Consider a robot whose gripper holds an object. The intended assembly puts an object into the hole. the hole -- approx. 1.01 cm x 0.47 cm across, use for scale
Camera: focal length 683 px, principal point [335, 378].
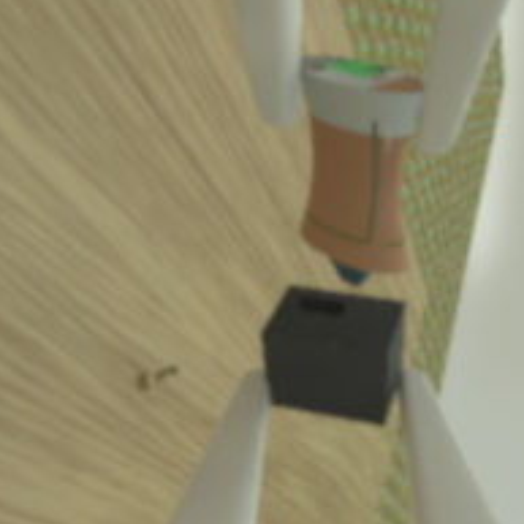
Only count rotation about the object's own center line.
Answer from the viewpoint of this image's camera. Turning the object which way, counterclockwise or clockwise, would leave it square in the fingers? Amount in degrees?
27° counterclockwise
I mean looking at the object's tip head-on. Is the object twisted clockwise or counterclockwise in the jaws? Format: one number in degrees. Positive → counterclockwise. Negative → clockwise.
+27
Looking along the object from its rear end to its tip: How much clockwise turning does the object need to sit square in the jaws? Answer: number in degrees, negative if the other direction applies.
-27
